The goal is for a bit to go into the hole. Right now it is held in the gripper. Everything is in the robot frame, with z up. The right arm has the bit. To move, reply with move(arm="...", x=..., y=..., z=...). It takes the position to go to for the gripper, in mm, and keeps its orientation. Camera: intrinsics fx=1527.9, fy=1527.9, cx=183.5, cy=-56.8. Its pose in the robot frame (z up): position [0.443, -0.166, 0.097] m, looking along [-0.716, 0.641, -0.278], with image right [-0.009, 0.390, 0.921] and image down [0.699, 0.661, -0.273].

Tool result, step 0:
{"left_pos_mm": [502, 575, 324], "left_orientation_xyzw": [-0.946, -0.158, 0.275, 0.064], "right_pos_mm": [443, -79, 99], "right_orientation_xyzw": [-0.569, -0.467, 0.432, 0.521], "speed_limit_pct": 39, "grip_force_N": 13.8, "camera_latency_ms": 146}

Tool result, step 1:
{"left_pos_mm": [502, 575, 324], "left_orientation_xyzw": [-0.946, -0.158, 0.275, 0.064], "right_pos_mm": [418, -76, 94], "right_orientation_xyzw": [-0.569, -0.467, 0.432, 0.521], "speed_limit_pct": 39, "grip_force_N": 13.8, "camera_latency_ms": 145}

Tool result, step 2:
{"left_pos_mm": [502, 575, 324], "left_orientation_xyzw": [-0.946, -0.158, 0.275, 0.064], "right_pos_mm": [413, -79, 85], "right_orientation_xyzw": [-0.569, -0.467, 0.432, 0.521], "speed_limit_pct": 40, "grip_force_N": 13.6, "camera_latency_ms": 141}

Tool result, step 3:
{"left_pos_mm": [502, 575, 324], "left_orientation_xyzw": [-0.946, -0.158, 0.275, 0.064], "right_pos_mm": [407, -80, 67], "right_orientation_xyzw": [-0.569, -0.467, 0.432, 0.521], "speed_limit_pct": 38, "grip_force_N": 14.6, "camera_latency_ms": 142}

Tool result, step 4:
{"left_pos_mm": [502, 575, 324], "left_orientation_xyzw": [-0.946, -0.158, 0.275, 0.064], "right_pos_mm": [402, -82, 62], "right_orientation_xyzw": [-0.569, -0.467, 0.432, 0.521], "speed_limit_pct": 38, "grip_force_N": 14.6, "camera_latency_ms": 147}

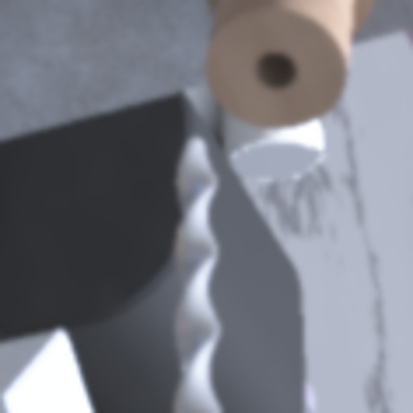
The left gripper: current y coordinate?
575 mm
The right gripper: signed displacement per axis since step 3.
[-5, -2, -5]
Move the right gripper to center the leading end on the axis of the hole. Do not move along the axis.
move(arm="right", x=401, y=-85, z=70)
